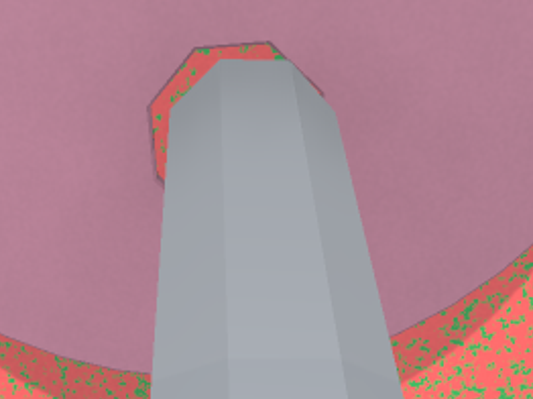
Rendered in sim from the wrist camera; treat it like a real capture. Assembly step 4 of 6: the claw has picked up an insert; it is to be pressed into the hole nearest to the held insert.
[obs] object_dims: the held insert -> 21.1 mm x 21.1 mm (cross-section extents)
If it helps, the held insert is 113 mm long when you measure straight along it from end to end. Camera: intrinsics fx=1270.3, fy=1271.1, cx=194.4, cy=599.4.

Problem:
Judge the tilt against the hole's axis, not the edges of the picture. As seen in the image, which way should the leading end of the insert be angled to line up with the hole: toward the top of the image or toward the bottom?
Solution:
bottom

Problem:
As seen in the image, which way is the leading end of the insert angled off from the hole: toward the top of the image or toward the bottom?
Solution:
top

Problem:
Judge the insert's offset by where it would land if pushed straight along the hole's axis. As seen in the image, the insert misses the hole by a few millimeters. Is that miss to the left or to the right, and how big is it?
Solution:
To the right, 1.8 mm

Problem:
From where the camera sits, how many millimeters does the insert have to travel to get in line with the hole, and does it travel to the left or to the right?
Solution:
1.8 mm, to the left
